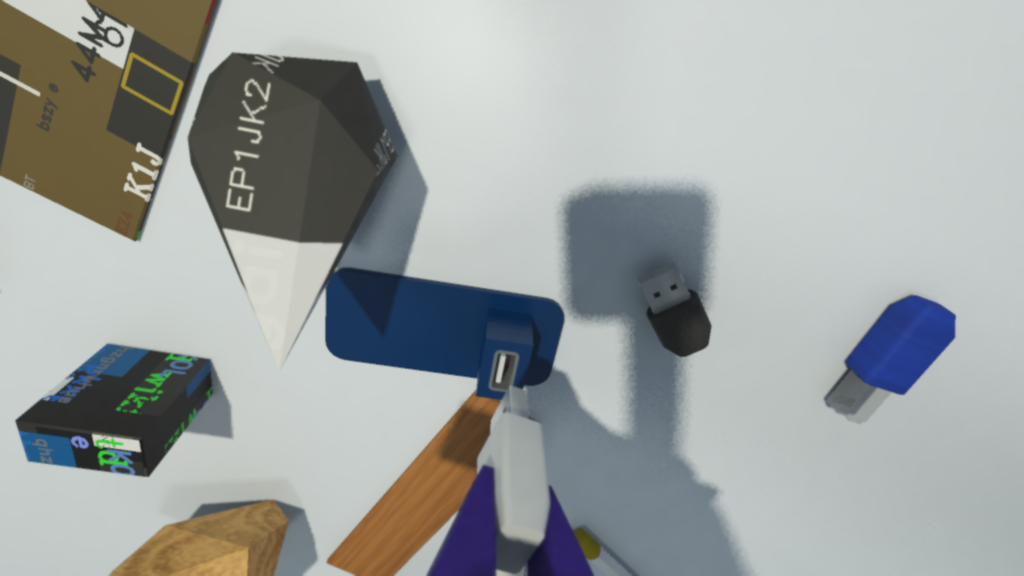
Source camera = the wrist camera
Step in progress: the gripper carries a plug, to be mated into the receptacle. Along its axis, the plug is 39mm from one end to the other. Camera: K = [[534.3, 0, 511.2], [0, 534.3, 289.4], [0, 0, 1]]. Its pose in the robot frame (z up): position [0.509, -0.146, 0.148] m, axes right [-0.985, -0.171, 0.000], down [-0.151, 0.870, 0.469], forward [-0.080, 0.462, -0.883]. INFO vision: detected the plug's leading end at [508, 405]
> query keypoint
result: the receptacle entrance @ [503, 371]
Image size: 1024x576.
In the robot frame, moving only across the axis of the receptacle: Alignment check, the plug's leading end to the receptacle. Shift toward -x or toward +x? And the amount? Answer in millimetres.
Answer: -x, 0.1 mm
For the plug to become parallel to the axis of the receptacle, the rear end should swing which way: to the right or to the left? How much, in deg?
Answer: Left, 1.2°
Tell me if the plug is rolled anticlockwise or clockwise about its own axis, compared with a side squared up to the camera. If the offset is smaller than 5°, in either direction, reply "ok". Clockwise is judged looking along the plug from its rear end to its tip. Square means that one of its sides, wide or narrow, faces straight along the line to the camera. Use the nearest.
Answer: Clockwise
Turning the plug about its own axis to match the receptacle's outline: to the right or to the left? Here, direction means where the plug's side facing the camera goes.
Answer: Left
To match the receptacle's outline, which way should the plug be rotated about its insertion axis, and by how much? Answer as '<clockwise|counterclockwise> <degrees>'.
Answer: counterclockwise 13.7
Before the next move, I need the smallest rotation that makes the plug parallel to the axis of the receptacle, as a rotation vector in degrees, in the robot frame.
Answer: [0, 1, 0]
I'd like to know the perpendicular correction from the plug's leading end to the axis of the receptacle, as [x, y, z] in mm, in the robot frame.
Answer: [-0.1, 9.9, 0.0]
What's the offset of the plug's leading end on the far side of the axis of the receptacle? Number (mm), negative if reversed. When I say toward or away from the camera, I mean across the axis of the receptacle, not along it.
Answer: -9.8
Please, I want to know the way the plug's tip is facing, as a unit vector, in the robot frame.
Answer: [0.02, 0.01, -1.00]
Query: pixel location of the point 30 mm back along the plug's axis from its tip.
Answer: [511, 508]
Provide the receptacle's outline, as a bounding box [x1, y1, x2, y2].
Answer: [491, 352, 516, 389]
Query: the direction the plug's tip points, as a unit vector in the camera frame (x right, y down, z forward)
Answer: [-0.02, -0.46, 0.89]
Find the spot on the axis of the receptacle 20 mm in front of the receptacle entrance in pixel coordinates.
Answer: [502, 417]
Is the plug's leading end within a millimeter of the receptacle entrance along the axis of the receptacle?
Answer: No
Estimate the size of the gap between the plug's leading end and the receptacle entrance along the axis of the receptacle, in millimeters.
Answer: 26.9 mm
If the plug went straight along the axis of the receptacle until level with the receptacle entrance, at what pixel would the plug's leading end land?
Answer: [508, 343]
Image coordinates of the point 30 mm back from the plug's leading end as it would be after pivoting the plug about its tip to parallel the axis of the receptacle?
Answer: [507, 508]
